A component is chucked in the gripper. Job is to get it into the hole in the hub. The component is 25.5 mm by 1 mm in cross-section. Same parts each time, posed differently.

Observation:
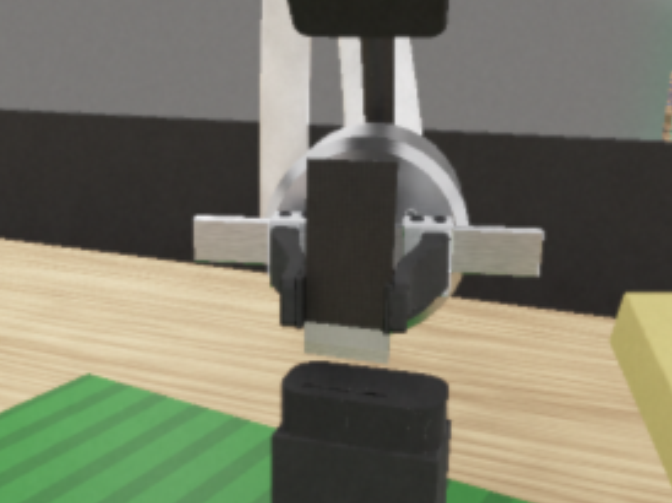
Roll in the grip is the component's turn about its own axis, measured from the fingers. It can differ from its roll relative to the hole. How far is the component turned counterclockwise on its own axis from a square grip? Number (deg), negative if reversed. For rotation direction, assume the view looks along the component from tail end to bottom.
-9

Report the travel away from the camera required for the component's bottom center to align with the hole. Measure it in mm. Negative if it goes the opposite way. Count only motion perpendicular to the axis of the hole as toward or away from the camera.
+0.1

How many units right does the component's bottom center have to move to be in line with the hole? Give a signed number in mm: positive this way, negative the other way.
0.0

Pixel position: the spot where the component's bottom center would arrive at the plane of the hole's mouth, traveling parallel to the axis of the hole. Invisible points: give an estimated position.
(345, 390)

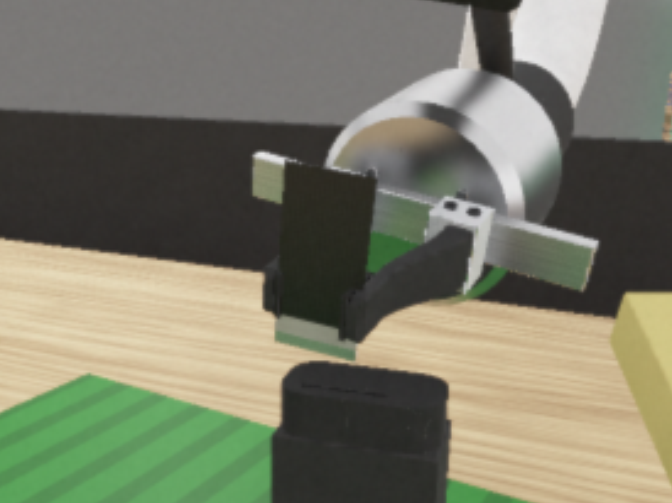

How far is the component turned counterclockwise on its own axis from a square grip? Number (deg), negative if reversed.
+9

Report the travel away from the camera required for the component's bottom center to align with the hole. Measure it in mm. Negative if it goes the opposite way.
-3.9

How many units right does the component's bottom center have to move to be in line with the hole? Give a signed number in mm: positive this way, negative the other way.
+9.4

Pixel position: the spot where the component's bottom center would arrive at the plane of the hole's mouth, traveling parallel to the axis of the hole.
(314, 384)

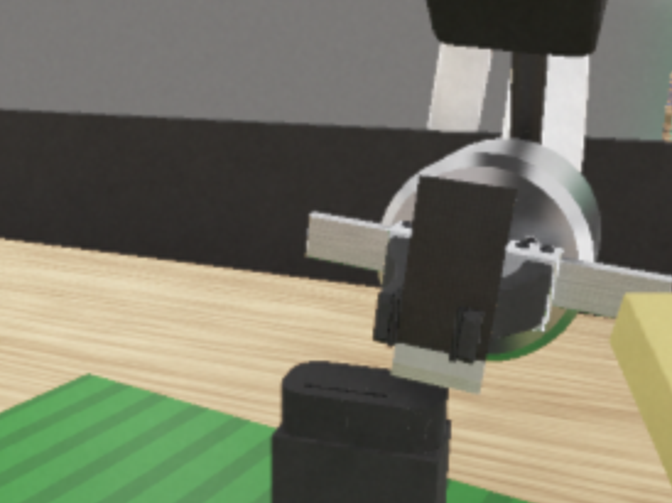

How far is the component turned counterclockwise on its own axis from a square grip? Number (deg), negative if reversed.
+2

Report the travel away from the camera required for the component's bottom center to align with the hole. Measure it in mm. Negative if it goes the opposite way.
+7.5

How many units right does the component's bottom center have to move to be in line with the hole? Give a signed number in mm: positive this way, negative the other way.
-25.8

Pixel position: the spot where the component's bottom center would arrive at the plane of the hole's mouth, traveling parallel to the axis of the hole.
(433, 406)

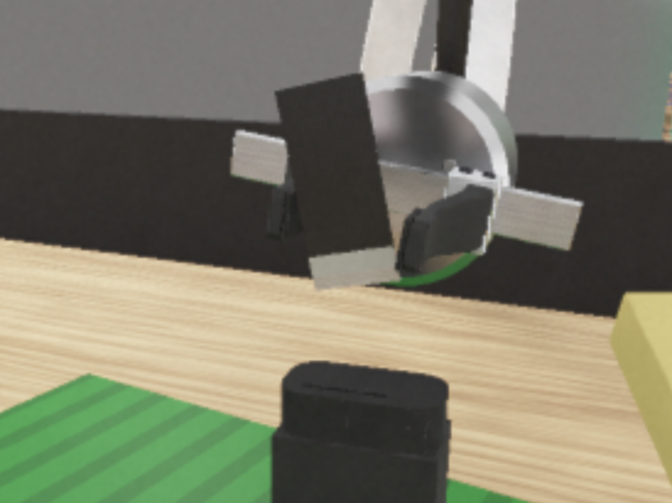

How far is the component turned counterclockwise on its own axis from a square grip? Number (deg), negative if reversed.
0

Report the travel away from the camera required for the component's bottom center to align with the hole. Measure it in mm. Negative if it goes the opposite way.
-3.2

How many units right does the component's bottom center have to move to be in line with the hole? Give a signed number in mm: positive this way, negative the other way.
-2.7

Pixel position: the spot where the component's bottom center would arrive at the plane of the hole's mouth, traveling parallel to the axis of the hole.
(354, 386)

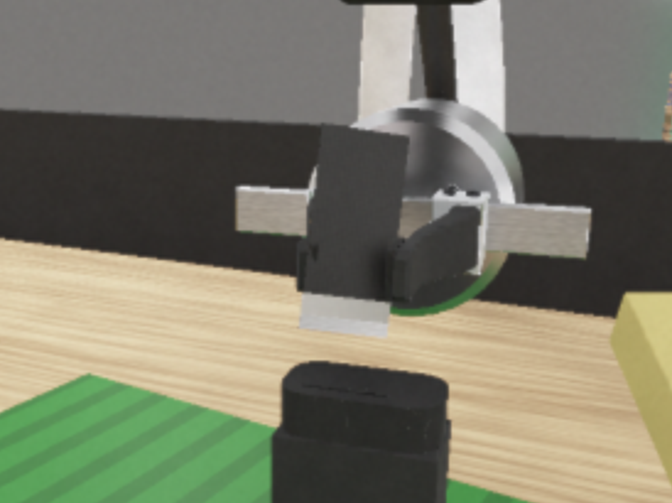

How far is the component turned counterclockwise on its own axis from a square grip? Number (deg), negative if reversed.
+26

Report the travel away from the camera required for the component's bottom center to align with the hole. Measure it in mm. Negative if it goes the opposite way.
+5.9

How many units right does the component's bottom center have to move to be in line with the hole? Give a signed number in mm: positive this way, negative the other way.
+1.0

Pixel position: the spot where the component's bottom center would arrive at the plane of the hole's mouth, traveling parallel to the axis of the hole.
(341, 398)

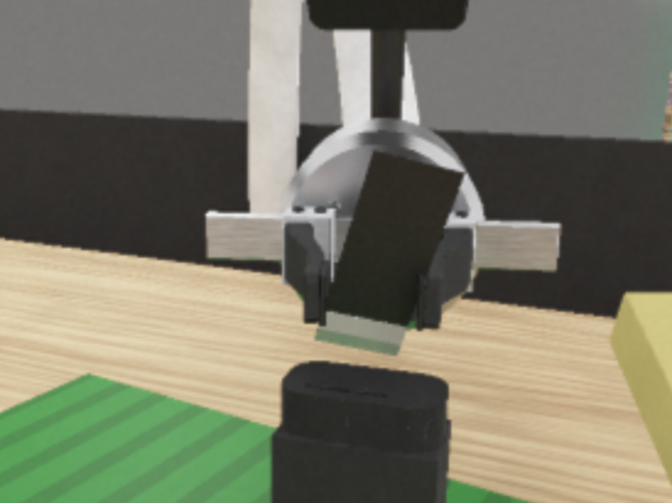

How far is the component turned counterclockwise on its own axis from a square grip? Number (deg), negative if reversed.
+11

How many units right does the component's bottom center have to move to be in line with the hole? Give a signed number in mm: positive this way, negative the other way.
-2.8

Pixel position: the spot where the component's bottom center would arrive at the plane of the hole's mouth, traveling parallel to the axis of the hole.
(354, 390)

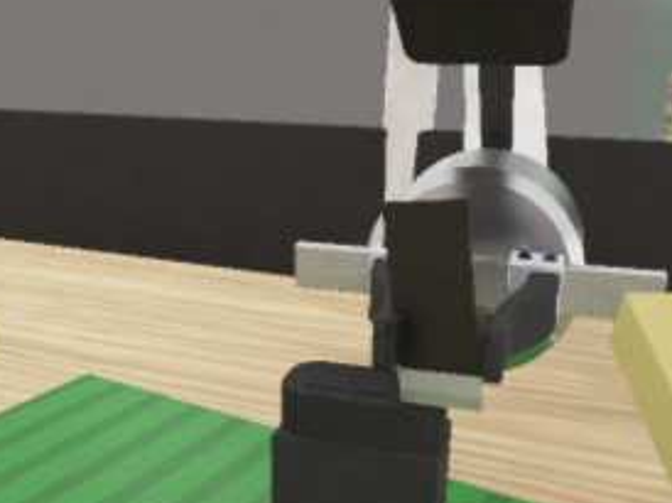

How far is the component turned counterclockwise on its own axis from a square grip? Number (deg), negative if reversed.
-20

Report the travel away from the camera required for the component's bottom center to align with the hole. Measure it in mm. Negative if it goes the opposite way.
+11.7

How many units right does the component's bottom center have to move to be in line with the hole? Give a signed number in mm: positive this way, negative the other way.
-27.8

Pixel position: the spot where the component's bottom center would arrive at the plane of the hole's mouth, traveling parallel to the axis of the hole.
(440, 412)

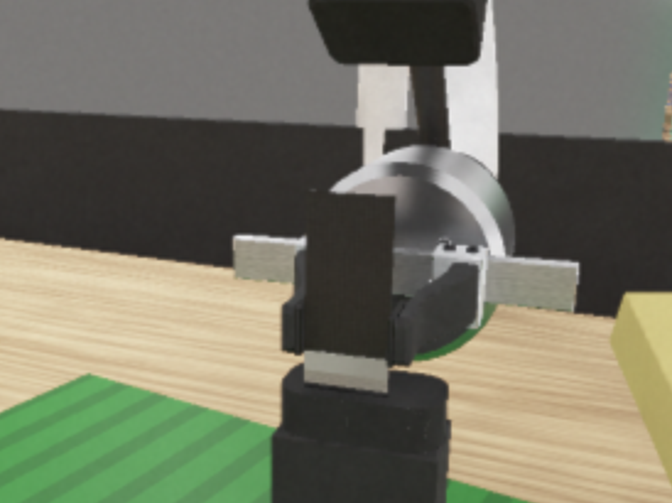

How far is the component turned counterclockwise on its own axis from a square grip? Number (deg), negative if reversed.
0

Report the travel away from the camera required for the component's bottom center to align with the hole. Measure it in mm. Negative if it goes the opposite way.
0.0

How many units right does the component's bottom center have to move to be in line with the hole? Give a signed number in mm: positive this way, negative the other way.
0.0

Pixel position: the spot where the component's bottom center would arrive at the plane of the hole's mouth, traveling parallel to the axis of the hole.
(345, 390)
